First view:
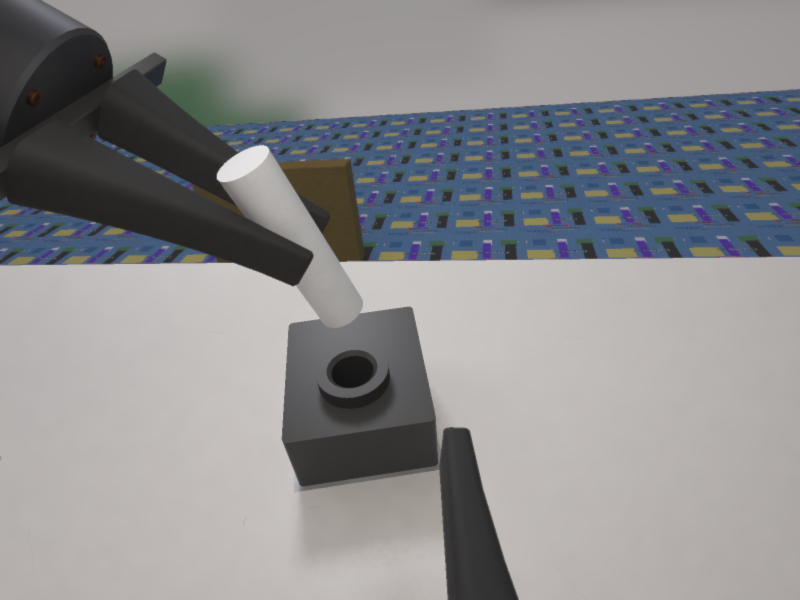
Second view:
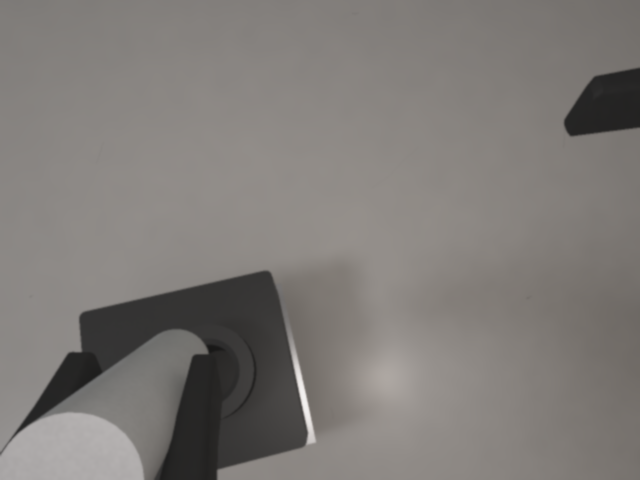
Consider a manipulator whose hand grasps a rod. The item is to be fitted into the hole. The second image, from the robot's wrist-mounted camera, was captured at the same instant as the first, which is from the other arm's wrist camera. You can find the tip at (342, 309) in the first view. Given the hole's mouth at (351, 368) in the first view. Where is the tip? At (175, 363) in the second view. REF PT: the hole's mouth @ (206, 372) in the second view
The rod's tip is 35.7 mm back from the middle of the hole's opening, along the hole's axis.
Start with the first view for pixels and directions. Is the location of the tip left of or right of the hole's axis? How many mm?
Right, 1.1 mm

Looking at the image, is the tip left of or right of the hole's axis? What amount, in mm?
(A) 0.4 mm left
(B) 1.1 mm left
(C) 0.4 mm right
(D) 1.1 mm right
D

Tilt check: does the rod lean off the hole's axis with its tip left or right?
Right

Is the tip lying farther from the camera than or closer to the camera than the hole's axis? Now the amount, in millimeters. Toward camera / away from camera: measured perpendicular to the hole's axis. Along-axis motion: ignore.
Farther, 1.0 mm

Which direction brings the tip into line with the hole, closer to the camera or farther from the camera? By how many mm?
Closer, 1.0 mm
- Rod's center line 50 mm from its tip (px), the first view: (281, 220)
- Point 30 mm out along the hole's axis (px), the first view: (342, 321)
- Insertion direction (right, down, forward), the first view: [0.08, 0.75, 0.65]
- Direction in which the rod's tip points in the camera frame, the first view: [0.36, 0.66, 0.66]
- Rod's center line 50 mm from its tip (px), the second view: (123, 422)
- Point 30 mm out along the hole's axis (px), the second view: (184, 366)
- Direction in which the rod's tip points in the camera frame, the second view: [-0.11, 0.04, 0.99]
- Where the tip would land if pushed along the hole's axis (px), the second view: (202, 369)
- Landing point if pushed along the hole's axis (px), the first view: (353, 366)
